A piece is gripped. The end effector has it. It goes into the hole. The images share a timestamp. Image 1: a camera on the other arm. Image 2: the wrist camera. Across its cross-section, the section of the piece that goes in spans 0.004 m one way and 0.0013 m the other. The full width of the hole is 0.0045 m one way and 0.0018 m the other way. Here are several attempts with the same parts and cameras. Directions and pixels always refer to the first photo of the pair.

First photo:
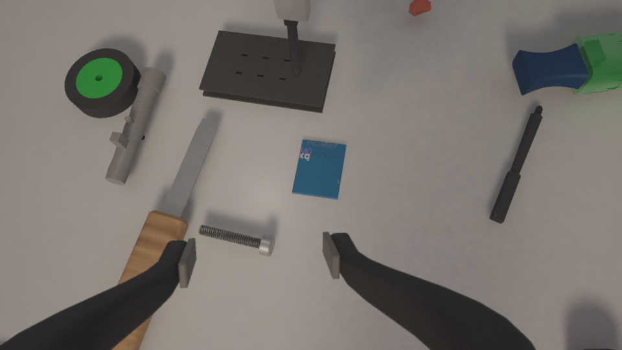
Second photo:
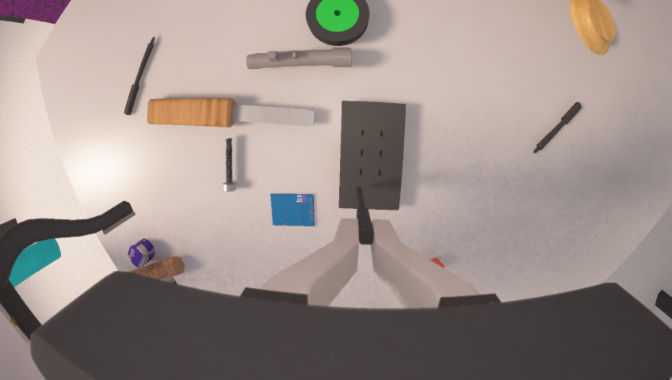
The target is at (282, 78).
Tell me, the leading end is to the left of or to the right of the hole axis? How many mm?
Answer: Right, 8.9 mm
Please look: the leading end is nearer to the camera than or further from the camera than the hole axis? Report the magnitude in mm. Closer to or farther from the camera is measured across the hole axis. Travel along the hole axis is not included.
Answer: Nearer, 6.2 mm
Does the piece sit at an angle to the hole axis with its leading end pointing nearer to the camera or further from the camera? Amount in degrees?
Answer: Nearer, 0.3°

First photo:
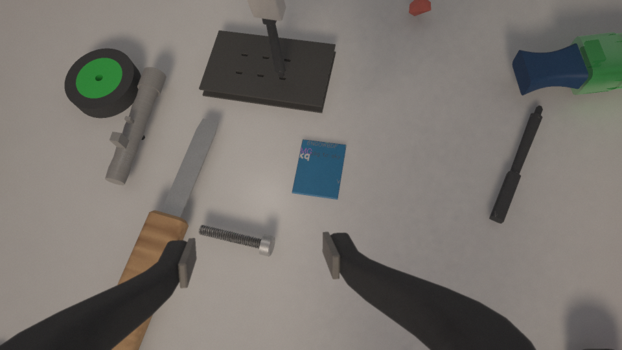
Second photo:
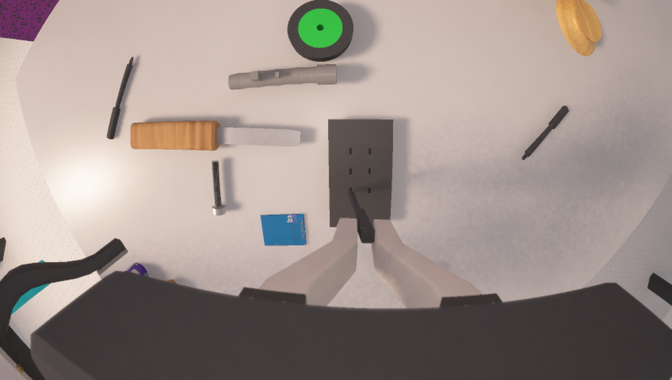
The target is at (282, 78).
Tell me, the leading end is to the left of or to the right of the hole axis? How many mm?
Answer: Left, 0.4 mm
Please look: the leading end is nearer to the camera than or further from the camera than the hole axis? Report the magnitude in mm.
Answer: Nearer, 0.9 mm
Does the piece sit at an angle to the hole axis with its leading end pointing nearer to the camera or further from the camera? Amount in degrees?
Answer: Nearer, 2.4°

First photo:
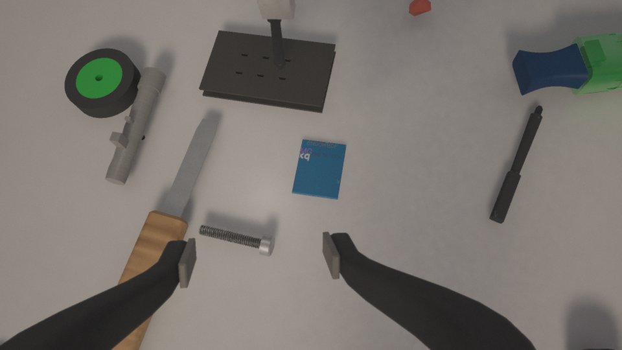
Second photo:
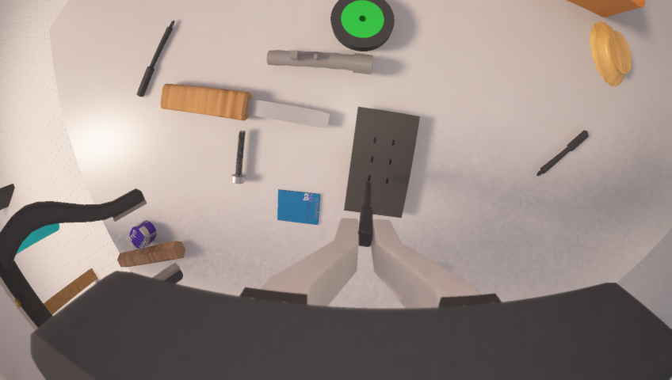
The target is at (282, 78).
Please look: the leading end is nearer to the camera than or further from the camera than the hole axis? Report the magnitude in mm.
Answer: Nearer, 1.5 mm
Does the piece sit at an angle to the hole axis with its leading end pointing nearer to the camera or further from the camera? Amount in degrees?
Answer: Further, 4.9°

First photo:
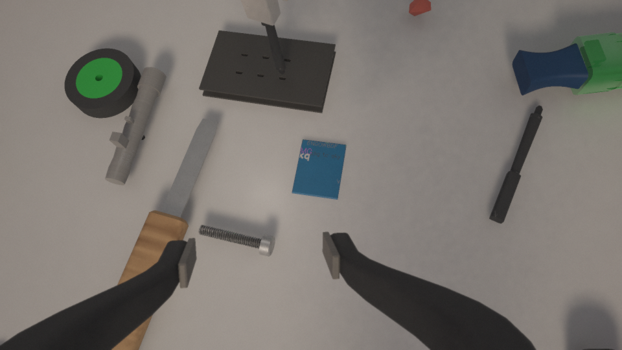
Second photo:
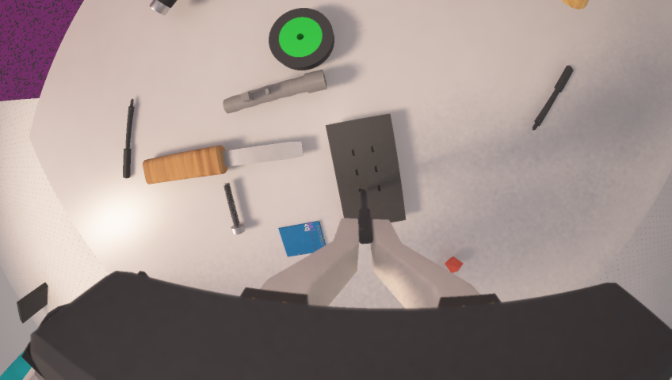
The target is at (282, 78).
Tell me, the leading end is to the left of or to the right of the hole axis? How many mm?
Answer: Right, 0.5 mm
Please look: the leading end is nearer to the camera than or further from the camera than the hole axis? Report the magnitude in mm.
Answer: Further, 2.0 mm
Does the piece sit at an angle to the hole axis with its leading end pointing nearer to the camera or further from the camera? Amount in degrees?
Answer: Further, 0.9°
